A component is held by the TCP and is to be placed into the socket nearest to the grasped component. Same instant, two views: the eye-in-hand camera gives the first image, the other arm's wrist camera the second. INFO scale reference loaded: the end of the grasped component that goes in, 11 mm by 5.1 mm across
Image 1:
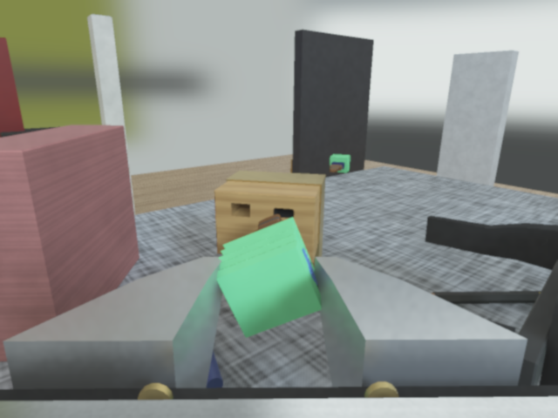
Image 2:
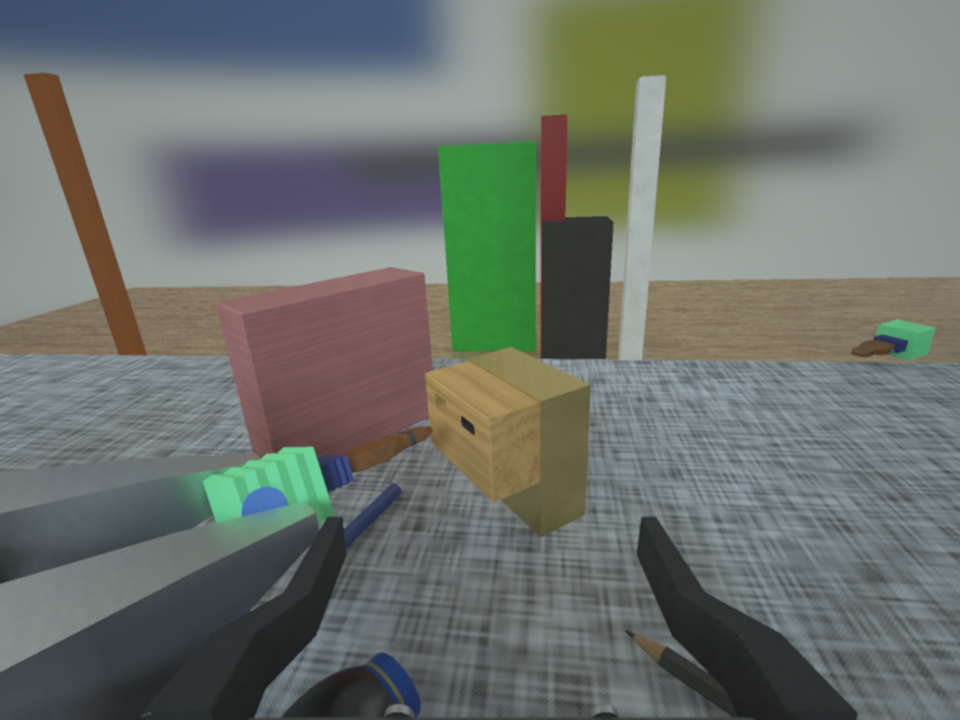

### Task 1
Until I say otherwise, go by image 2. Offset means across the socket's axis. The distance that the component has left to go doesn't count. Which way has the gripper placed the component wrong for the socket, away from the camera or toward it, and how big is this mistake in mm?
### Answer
Away from the camera, 2.2 mm.

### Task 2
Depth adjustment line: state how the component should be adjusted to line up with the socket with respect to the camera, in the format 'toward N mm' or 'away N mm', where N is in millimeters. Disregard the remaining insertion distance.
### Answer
toward 2.2 mm

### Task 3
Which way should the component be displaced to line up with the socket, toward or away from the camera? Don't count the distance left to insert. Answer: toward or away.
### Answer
toward

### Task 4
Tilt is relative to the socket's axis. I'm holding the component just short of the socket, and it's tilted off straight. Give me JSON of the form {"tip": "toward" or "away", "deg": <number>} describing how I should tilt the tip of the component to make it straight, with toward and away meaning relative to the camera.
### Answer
{"tip": "toward", "deg": 12}

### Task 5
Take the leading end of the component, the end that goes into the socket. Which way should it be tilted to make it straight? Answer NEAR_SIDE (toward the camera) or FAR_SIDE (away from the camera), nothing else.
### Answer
NEAR_SIDE

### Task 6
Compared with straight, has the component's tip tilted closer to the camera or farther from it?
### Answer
Farther from the camera.

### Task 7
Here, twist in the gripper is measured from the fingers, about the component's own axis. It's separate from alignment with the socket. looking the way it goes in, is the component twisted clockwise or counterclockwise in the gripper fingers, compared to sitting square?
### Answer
counterclockwise

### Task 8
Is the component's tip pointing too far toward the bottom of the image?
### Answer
No

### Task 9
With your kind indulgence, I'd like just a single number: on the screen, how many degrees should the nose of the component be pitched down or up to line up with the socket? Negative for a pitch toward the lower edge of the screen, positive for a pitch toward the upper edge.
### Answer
-5°

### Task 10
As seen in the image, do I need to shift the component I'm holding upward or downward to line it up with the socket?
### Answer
downward

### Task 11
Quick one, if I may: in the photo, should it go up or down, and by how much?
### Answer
Down, 3.5 mm

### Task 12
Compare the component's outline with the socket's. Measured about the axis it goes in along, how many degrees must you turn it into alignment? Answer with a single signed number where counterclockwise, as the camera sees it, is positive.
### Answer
-23 degrees
